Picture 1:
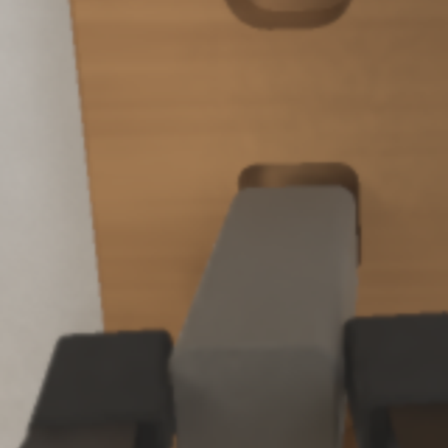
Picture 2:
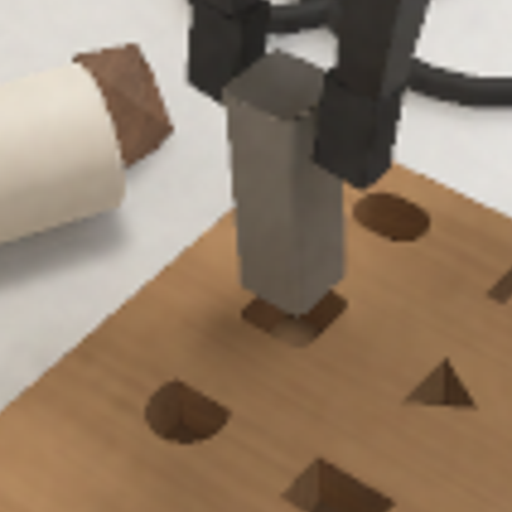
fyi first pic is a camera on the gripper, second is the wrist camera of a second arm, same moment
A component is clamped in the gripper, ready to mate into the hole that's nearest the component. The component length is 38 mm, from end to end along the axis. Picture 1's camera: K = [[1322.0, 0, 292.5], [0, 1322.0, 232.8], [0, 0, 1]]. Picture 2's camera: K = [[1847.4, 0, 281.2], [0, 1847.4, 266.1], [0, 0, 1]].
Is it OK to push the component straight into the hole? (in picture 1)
Yes. It's lined up and straight, so guide it straight in.
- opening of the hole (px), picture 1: [299, 221]
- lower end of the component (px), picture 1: [295, 244]
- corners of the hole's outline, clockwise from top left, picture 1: [235, 164], [358, 161], [362, 276], [243, 278]
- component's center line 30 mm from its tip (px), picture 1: [265, 375]
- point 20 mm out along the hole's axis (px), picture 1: [282, 293]
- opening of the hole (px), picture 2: [294, 308]
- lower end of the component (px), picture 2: [292, 278]
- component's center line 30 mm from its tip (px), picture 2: [284, 127]
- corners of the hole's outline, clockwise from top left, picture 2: [235, 315], [287, 267], [353, 302], [301, 352]
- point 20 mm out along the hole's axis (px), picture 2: [289, 214]
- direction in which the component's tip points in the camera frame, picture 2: [0.04, 0.70, 0.71]
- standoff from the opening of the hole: 6.8 mm
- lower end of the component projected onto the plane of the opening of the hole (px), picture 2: [294, 309]
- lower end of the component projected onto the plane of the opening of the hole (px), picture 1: [300, 221]
